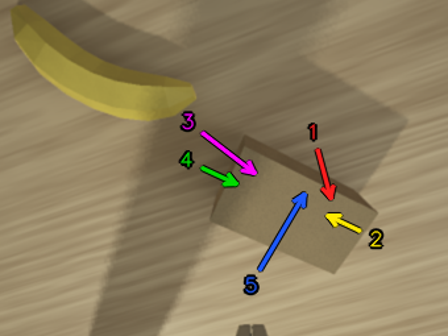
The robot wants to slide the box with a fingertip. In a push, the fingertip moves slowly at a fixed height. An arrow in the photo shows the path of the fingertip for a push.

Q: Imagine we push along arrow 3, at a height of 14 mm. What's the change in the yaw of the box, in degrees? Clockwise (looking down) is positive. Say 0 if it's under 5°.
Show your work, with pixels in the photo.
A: The push goes from (203, 133) to (254, 172).
In the photo, it goes mostly right.
The center of mass is at (289, 203). Projected to the push's height, it's at (286, 198).
The push's line passes through the center of mass.
Pushing right, through the center of mass, slides it with almost no turn.
Answer: 0
